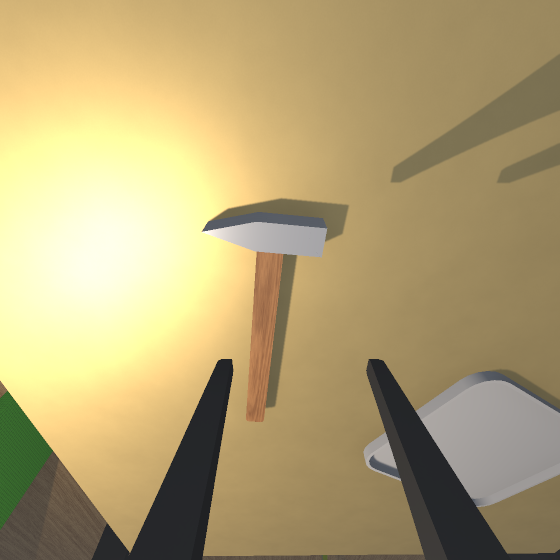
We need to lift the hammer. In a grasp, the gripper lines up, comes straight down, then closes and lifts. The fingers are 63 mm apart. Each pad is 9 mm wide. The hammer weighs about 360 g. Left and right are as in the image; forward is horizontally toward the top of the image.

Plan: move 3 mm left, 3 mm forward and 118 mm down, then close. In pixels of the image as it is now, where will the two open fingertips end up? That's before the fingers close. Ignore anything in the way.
[248, 251] and [325, 251]

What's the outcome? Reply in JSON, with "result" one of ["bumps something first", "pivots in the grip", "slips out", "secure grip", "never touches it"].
{"result": "secure grip"}

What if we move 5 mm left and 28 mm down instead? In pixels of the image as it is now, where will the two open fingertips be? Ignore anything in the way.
[231, 326] and [345, 326]
